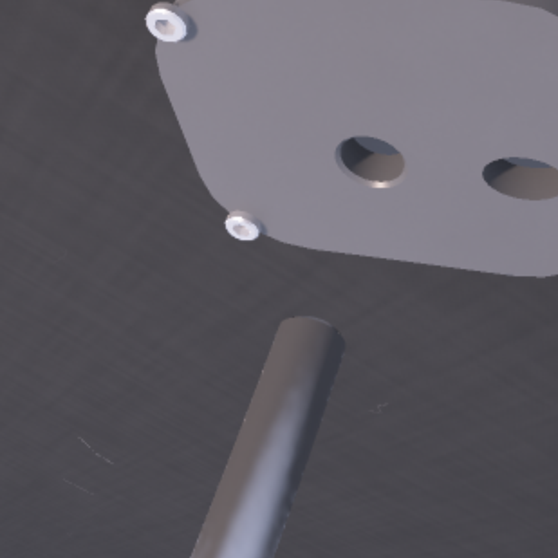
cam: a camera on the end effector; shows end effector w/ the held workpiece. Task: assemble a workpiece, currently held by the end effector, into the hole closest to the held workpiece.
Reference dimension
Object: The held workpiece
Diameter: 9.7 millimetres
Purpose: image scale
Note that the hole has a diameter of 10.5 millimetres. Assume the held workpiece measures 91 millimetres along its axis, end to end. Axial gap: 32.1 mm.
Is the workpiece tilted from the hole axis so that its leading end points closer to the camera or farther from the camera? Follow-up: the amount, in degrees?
0°
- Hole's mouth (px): (371, 162)
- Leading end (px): (314, 331)
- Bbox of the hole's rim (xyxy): [339, 139, 403, 185]
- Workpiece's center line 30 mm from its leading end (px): (243, 527)
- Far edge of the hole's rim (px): (364, 182)
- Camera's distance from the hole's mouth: 15.6 cm
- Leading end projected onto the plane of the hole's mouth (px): (371, 163)
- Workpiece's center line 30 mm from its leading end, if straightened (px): (243, 526)
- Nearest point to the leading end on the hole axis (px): (313, 331)
